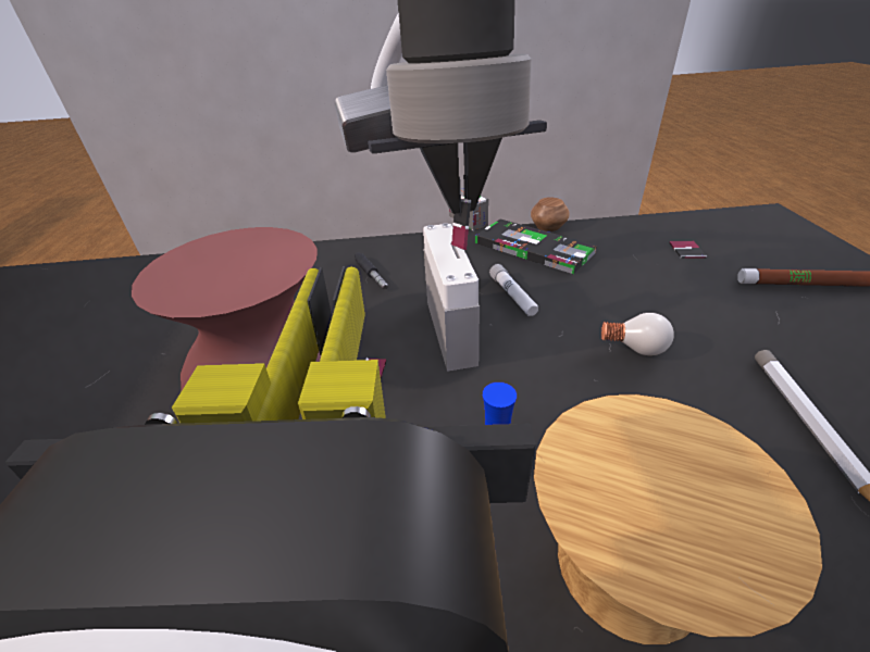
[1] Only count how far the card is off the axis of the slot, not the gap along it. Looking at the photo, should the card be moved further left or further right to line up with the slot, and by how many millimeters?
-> Further left, 2 mm
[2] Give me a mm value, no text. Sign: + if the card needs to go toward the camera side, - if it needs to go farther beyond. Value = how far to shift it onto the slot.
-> -9
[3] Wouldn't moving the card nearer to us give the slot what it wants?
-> No
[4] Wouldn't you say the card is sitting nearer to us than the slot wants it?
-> Yes
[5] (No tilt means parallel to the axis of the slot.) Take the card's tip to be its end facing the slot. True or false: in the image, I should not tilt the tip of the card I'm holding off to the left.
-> True
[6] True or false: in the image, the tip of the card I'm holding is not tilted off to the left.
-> False
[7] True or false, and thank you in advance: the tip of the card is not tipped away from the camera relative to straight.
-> True
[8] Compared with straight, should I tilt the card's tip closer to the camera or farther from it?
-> Farther from the camera.
